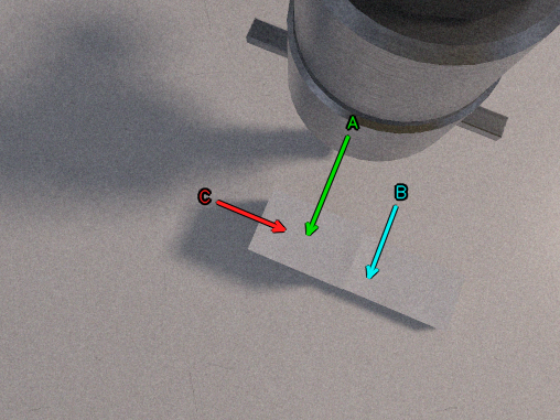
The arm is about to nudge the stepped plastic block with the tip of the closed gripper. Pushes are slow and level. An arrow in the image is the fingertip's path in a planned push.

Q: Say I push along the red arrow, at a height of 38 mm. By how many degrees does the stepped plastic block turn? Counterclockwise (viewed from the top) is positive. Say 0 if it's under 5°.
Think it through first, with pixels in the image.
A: The push goes from (218, 202) to (283, 229).
In the image, it goes mostly right.
The center of mass is at (333, 251).
The push's line passes through the center of mass.
Pushing right, through the center of mass, slides it with almost no turn.
Answer: 0
